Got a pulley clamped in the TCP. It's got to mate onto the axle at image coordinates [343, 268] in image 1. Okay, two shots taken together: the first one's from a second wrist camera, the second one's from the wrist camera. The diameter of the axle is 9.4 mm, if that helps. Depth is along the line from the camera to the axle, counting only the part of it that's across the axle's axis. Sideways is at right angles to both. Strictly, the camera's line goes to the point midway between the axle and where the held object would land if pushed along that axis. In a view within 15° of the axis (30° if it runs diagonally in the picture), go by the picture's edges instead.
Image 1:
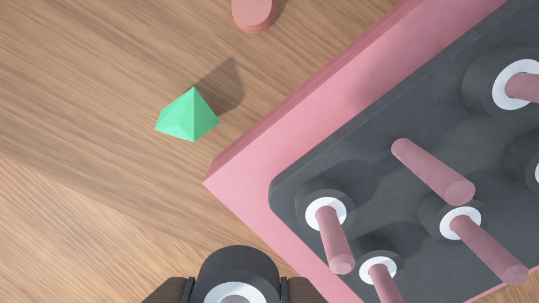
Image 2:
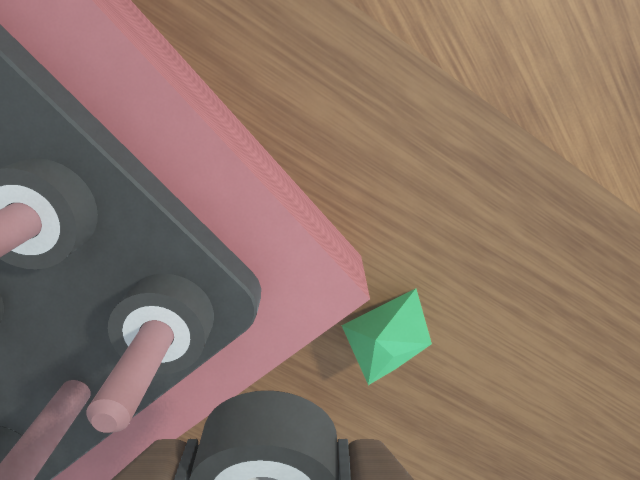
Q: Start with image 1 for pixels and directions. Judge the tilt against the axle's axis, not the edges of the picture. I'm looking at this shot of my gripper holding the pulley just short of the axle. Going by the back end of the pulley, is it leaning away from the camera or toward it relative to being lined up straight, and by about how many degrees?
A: Toward the camera, 6°
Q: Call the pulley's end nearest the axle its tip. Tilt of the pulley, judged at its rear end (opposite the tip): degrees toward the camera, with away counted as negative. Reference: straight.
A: 6°
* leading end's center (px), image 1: [239, 278]
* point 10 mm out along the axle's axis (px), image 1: [351, 293]
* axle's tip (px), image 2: [104, 423]
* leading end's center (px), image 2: [270, 434]
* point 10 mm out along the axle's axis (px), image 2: [80, 463]
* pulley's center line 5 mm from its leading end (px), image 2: [268, 456]
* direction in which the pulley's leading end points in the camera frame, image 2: [0.00, -0.48, 0.88]
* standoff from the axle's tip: 3.6 mm
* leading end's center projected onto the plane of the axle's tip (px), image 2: [272, 421]
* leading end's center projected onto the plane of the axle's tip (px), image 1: [240, 270]
